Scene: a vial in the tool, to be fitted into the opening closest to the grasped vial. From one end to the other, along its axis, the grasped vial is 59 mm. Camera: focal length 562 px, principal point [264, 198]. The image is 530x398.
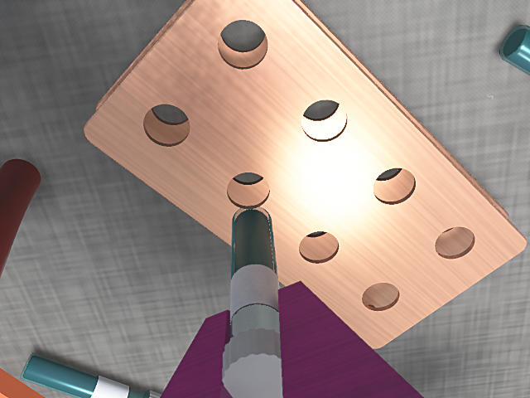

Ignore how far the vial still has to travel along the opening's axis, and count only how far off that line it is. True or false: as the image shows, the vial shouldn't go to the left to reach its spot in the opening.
False
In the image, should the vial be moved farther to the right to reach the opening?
No
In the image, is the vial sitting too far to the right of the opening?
Yes
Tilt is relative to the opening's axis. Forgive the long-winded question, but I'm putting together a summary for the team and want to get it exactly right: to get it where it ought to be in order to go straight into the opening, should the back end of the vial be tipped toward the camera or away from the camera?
Away
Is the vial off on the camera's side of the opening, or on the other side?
the other side
